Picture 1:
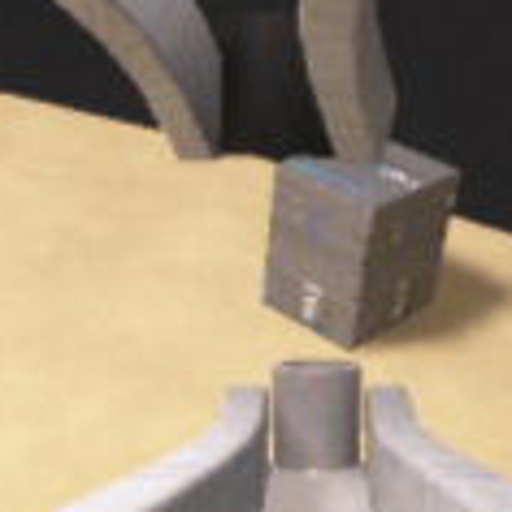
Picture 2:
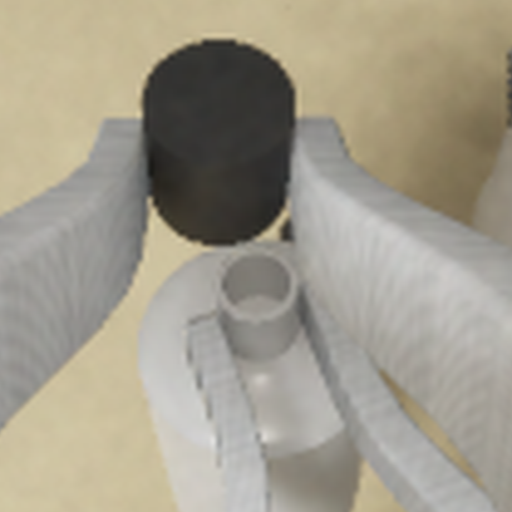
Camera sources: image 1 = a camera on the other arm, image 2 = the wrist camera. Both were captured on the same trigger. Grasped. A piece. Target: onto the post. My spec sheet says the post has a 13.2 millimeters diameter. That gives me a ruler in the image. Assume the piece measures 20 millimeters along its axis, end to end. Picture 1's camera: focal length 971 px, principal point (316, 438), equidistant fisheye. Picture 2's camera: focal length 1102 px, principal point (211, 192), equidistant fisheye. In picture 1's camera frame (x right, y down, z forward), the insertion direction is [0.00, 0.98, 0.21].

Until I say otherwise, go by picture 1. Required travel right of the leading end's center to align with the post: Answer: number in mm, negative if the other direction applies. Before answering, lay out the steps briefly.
Leading end at (283, 157), post at (316, 363)
Gap along the axis ≈ 30.4 mm
Pushed straight on, it lands at (284, 364)
Its miss has a component of 32.5 px left
Scale that way ≈ 6.83 px/mm
Offset = 32.5 / 6.83 = 4.8 mm
Final answer: 4.8

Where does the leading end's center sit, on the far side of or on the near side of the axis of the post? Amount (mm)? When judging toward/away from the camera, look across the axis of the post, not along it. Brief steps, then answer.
Picture 1: leading end at (283, 157), post at (316, 363)
Picture 2: leading end at (219, 187), post at (256, 283)
Let g be the gap along the axis, d the offset away from picture 1's camera, and s the offset to the right in picture 1
s ≈ -4.8 mm
In picture 1 it looks 30.1 mm out along the axis: 0.99 g + 0.13 d = 30.1
In picture 2 it looks 13.0 mm out along the axis: 0.49 g + 0.83 d + 0.27 s = 13.0
Solving: g = 30.5 mm, d = -0.8 mm
Final answer: 0.8 mm to the near side
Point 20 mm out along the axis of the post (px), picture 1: (316, 228)
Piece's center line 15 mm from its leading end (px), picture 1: (286, 55)
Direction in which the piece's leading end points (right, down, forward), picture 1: [-0.03, 0.96, 0.28]
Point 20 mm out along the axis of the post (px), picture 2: (253, 214)
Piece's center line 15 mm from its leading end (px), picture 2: (219, 123)
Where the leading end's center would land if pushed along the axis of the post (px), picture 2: (230, 297)

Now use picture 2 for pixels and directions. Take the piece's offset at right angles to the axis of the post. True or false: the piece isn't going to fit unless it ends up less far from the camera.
False

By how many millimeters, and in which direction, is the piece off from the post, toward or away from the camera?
2.2 mm toward the camera
